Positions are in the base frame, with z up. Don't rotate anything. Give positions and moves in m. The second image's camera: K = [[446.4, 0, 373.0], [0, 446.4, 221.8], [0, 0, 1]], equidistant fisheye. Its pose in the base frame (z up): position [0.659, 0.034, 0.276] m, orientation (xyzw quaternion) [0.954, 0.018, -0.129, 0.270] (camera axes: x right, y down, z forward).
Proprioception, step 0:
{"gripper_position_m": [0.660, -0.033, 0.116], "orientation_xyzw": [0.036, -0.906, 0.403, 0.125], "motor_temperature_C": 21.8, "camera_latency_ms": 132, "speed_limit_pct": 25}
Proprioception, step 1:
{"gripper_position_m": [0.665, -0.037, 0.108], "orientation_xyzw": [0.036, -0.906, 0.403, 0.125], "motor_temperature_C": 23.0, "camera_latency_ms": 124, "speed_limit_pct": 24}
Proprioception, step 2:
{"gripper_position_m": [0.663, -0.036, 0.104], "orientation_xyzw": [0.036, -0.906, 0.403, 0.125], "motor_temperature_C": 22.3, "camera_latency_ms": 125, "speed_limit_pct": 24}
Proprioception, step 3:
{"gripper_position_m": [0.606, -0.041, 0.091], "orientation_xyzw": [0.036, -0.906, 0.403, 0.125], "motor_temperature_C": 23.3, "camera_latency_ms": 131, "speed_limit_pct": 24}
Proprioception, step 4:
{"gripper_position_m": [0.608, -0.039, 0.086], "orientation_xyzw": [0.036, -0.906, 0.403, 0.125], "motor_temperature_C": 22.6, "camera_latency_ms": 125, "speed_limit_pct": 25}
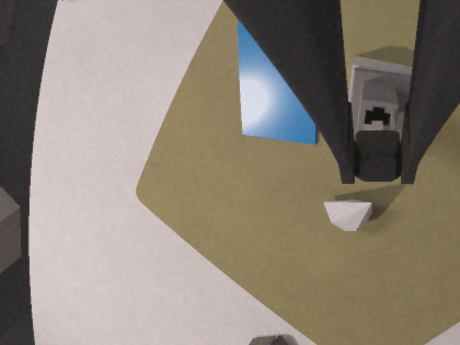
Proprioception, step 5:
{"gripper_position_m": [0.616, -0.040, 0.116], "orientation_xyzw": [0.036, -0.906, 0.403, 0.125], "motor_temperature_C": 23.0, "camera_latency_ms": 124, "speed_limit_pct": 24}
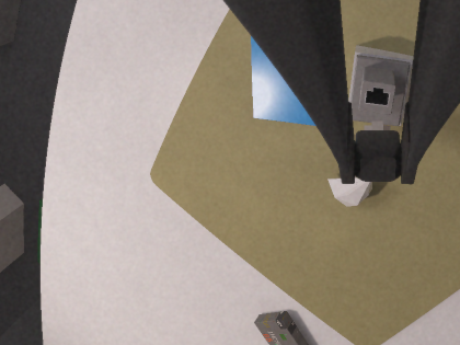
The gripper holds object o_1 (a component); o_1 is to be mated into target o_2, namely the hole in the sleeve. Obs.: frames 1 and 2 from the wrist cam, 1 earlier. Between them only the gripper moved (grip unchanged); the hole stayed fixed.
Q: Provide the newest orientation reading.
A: [0.036, -0.906, 0.403, 0.125]
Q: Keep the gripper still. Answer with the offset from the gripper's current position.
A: [0.000, 0.000, 0.000]
